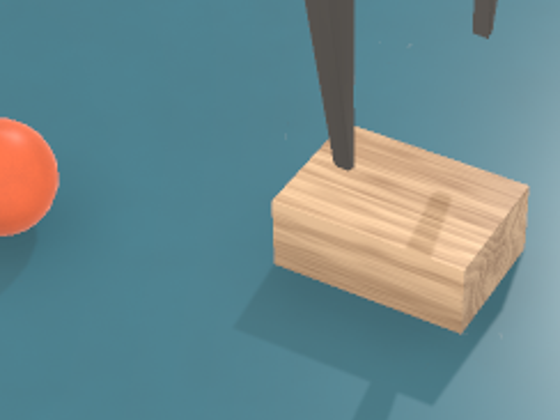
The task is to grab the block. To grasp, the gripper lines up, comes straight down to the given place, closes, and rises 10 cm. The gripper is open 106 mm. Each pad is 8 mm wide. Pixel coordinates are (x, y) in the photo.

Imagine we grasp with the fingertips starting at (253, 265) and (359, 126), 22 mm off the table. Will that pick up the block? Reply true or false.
true
